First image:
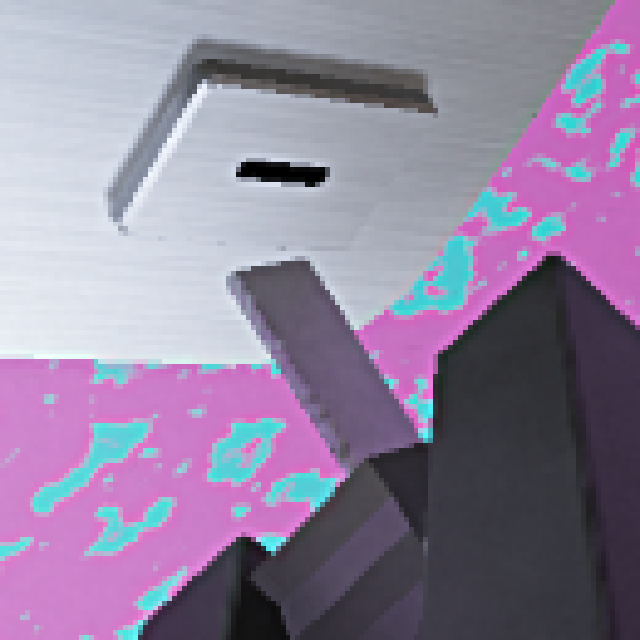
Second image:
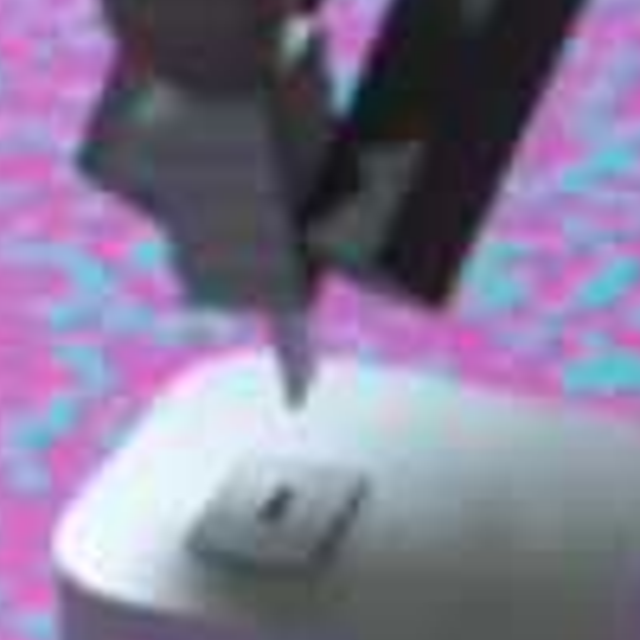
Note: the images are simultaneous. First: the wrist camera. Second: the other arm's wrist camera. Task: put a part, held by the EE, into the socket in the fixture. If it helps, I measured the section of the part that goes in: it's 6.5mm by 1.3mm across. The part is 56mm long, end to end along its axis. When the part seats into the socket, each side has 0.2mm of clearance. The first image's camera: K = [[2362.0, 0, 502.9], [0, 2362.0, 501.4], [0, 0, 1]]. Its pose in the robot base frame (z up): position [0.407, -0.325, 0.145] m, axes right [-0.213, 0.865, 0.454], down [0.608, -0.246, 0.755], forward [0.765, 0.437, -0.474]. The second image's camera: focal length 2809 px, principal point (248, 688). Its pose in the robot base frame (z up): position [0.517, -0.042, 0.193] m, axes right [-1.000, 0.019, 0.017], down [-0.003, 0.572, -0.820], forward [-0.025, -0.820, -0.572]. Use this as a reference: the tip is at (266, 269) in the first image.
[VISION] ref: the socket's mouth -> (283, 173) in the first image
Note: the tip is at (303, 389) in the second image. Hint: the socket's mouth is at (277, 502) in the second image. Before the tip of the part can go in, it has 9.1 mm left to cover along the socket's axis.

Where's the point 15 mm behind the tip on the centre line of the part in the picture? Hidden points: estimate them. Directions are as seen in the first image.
(400, 482)

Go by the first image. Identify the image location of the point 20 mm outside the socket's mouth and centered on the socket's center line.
(426, 413)

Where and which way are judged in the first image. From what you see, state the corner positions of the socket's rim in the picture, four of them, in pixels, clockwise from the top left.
(244, 158), (332, 168), (320, 187), (232, 178)

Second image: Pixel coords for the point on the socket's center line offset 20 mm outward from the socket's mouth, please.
(282, 312)

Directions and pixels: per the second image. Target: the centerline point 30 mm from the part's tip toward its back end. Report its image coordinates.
(240, 121)

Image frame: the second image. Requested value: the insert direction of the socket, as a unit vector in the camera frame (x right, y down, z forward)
[-0.02, 0.82, 0.57]

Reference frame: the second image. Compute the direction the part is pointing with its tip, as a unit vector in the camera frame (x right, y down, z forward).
[0.20, 0.70, 0.68]

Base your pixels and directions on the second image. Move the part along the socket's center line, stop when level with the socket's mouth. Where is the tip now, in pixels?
(300, 472)

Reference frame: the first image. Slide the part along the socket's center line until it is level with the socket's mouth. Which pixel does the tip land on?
(204, 162)

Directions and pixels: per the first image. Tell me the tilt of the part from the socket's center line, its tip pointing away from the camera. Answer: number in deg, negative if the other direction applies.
-15

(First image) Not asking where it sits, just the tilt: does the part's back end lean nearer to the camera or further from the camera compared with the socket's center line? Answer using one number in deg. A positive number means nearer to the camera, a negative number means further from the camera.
-15

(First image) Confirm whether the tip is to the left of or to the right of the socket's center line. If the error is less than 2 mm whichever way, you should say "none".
left

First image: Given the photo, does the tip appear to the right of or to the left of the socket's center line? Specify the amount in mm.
left, 3.8 mm

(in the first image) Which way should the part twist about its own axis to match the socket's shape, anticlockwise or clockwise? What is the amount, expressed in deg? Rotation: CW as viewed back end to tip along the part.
clockwise, 1°

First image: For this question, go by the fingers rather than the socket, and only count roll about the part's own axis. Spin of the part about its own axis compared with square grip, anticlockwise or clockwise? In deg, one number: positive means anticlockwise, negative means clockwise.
18

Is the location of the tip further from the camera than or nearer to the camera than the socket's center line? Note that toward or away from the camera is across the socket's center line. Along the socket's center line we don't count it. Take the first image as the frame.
nearer

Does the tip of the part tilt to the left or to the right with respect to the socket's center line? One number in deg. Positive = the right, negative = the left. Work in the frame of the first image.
-2

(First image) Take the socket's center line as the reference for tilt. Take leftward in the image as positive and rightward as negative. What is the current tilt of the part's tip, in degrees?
2°
